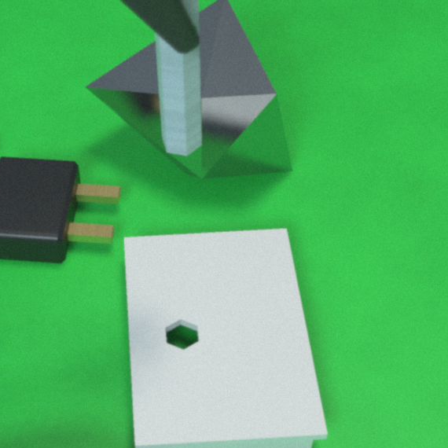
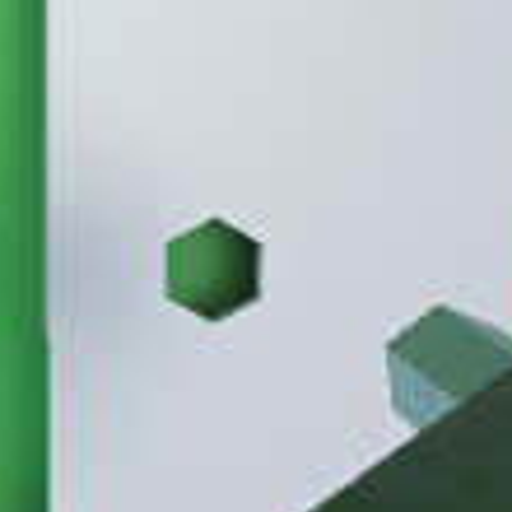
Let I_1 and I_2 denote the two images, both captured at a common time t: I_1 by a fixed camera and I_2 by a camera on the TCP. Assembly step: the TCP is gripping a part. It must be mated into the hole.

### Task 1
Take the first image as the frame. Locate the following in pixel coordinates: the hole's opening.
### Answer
(182, 334)
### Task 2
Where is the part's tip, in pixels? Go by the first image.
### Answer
(181, 141)
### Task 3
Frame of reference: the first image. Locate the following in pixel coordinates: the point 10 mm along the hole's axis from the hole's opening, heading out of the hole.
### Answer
(182, 318)
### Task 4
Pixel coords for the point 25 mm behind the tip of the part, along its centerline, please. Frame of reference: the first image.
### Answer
(178, 72)
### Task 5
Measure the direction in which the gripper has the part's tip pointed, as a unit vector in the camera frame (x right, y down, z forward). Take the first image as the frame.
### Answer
[0.06, 0.57, 0.82]
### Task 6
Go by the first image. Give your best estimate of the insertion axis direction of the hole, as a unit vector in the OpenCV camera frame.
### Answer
[0.02, 0.60, 0.80]
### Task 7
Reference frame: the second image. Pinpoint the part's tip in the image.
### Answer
(445, 367)
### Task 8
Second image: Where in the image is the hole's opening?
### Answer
(215, 270)
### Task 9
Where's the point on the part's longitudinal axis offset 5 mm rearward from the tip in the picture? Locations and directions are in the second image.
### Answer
(462, 380)
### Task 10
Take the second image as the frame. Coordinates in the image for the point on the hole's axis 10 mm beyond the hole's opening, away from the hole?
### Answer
(234, 282)
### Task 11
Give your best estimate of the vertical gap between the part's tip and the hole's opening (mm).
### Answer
89.5 mm
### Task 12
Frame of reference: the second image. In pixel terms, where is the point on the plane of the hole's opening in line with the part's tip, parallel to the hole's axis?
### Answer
(209, 234)
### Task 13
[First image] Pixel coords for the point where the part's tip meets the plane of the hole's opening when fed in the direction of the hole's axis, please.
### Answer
(179, 324)
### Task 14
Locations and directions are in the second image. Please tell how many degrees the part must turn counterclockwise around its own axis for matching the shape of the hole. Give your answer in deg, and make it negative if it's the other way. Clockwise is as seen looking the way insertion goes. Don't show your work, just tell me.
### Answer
-9
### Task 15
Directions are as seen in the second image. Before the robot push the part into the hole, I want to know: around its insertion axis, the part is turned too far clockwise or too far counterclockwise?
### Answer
Too far counterclockwise
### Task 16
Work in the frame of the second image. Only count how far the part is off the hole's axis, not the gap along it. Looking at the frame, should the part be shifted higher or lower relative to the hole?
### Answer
Lower
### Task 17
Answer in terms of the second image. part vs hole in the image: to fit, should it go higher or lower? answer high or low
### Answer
low
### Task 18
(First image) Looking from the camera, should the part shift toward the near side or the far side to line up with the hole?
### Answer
Near side
